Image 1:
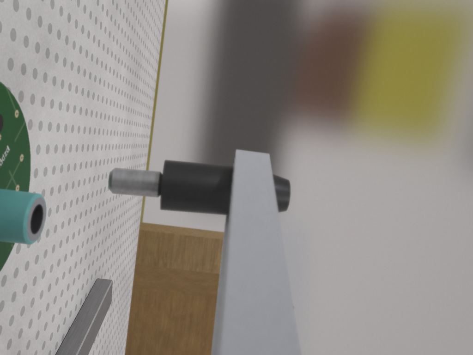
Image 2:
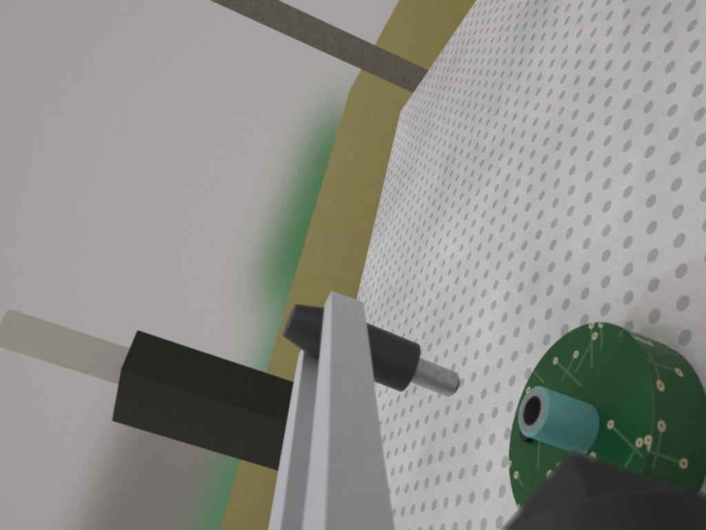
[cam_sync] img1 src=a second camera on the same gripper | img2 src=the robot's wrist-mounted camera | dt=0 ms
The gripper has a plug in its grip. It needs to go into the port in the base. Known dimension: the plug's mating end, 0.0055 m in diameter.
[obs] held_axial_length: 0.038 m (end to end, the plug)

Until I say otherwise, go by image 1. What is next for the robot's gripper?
Tilt the plug's back end 2° down in the image and 3° toward the camera, pivoting on its tip. Shift the plug 9.7 mm down in the image and 1.9 mm toward the camera. Then slide it straight in.
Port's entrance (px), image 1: (36, 219)
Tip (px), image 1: (110, 180)
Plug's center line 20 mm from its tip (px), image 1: (205, 188)
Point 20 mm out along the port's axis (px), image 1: (136, 230)
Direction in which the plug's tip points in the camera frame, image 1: [-0.99, -0.09, -0.11]
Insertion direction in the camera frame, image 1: [-0.99, -0.13, -0.06]
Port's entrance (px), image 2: (532, 410)
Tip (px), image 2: (455, 385)
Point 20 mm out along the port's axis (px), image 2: (444, 379)
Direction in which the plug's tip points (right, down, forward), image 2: [0.91, 0.38, 0.16]
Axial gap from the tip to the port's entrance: 12.8 mm
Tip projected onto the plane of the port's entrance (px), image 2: (507, 404)
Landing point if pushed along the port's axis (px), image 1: (48, 172)

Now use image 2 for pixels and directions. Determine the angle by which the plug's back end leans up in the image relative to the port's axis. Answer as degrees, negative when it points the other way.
2

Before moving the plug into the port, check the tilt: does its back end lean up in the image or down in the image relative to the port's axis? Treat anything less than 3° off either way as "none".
none

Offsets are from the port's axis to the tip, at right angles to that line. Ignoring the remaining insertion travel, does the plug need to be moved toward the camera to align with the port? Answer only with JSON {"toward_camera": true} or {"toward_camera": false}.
{"toward_camera": true}

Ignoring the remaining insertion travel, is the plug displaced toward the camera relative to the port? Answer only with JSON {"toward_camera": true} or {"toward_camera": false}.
{"toward_camera": false}
